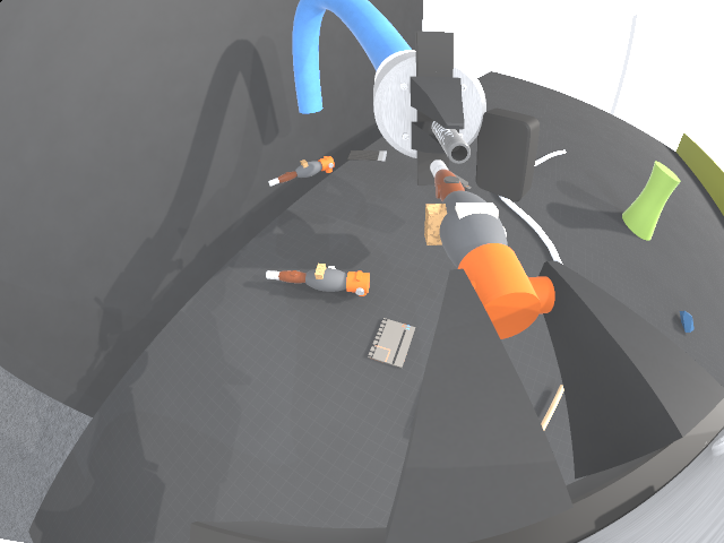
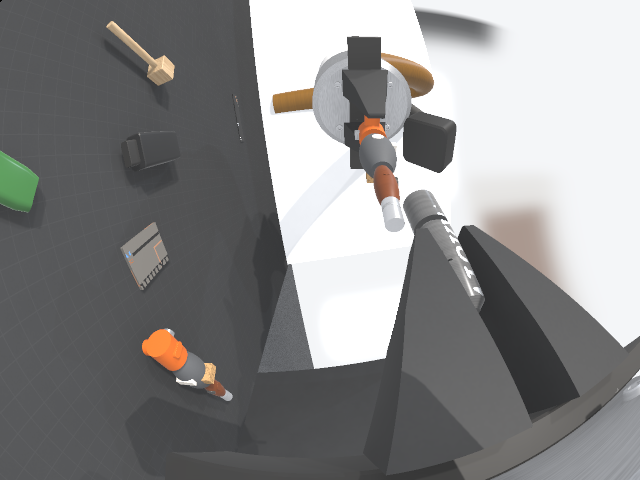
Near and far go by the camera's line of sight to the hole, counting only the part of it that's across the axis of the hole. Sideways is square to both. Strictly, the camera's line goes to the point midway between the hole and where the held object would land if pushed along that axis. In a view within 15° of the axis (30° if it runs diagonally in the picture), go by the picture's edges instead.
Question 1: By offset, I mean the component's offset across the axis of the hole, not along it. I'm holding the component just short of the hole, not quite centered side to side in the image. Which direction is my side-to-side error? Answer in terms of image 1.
Leftward.
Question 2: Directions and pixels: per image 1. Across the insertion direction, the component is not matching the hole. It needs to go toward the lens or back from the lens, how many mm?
Toward the lens, 1 mm.
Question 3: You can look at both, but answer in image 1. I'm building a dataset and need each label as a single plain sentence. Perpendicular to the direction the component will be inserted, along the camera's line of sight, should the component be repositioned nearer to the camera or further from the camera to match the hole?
It should be repositioned nearer to the camera.
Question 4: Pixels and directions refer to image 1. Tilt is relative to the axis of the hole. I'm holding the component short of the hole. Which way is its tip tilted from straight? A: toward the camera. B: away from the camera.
B
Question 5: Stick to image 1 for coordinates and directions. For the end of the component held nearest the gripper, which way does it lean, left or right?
right
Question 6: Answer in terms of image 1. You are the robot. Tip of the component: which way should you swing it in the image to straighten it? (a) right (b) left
a
